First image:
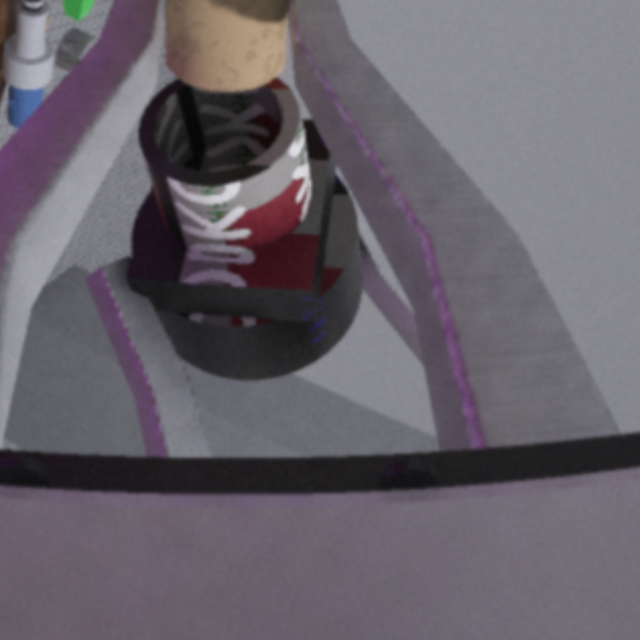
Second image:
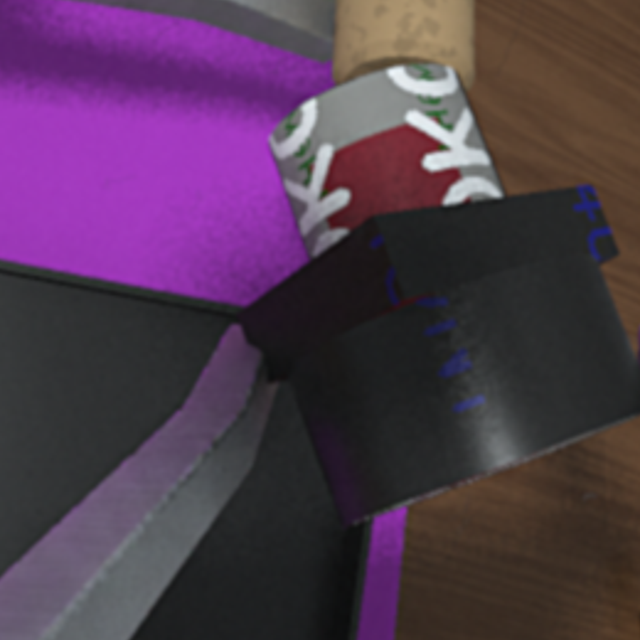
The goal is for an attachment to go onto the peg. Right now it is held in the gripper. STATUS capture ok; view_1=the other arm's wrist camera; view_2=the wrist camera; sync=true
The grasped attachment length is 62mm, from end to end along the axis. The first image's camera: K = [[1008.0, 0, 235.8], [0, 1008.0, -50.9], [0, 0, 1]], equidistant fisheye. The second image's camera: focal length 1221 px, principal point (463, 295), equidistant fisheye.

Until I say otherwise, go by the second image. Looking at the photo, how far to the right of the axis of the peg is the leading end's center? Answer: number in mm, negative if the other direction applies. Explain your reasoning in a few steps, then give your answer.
Leading end at (364, 111), peg at (402, 87)
Gap along the axis ≈ 7.7 mm
Pushed straight on, it lands at (366, 71)
Its miss has a component of 37.3 px left
Scale that way ≈ 5.95 px/mm
Offset = 37.3 / 5.95 = 6.3 mm
Answer: -6.3
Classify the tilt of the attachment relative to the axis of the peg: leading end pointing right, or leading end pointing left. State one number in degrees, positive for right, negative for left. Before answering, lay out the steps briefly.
Leading end at (364, 111)
50 mm back along its center line: (472, 399)
If it were straight, that would be at (354, 409)
The difference has a component of 119.7 px right
At about 6.58 px/mm, that's 119.7 / 6.58 = 18.2 mm
Its back end leans asin(18.2 / 50) = 21° that way, so its leading end points left
Answer: -21
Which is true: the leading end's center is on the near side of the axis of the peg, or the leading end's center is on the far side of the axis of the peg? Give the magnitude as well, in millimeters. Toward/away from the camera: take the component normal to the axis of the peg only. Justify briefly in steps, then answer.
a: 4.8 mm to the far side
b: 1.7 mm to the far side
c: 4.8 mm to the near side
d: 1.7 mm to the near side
The second image: leading end at (364, 111), peg at (402, 87)
The first image: leading end at (218, 121), peg at (225, 70)
Let g be the gap along the axis, d the offset away from the second image's camera, and s the offset to the right in the second image
s ≈ -6.3 mm
In the second image it looks 4.2 mm out along the axis: 0.86 g + 0.5 d + 0.01 s = 4.2
In the first image it looks 10.2 mm out along the axis: 0.92 g - 0.28 d - 0.28 s = 10.2
Solving: g = 7.7 mm, d = -4.8 mm
Answer: c
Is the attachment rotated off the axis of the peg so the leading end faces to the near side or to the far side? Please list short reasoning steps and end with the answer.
If it were straight, the attachment would be seen about 61° from end-on
It's seen about 71° from end-on
Its back end leans 71 - 61 = 10° to the far side, so its leading end points to the near side
Answer: near side
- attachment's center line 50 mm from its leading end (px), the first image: (250, 261)
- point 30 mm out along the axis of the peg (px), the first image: (222, 197)
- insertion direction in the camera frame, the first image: [0.02, -0.96, -0.28]
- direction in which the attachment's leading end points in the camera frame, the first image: [-0.14, -0.78, -0.60]
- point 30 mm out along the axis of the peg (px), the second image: (399, 250)
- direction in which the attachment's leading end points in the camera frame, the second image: [-0.35, -0.92, 0.16]
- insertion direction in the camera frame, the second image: [0.00, -0.94, 0.35]
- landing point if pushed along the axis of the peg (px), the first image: (219, 86)
